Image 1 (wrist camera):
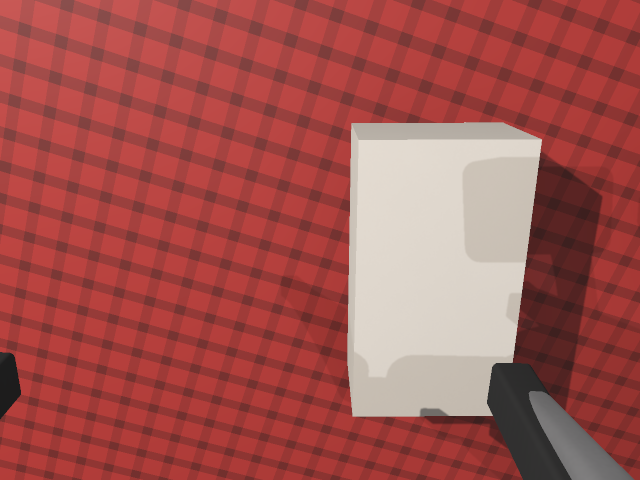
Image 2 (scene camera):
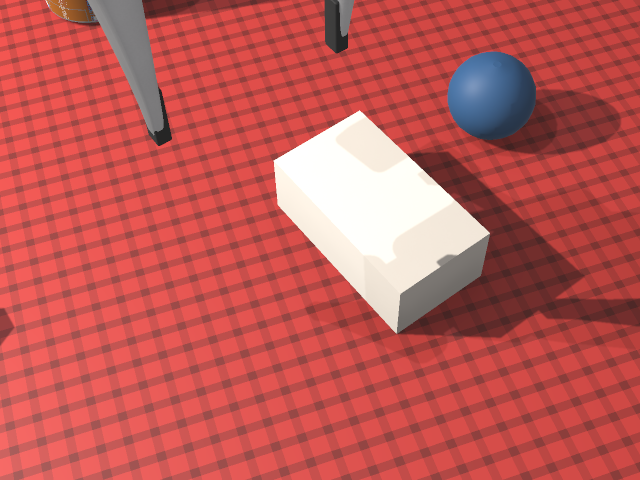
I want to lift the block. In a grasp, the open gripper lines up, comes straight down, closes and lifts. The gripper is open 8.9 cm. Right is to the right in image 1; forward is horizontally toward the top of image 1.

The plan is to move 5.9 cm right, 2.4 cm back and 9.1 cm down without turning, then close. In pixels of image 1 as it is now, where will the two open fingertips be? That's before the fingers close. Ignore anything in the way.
(325, 287) and (572, 293)

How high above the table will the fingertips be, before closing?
4.8 cm

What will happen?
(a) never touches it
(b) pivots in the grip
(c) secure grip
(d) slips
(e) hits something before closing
a
